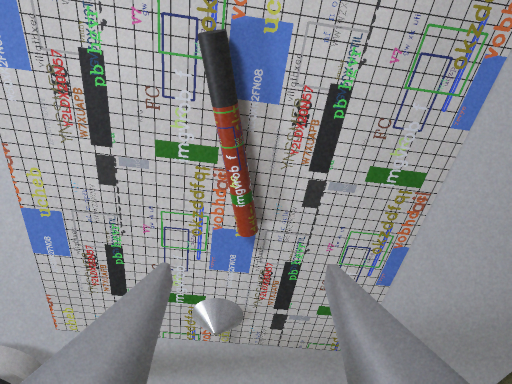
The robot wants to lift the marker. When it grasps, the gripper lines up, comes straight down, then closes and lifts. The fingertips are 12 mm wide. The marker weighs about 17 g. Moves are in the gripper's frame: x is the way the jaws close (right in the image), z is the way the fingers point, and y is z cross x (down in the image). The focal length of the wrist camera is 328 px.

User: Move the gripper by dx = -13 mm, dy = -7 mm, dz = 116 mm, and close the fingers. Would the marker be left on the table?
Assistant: No
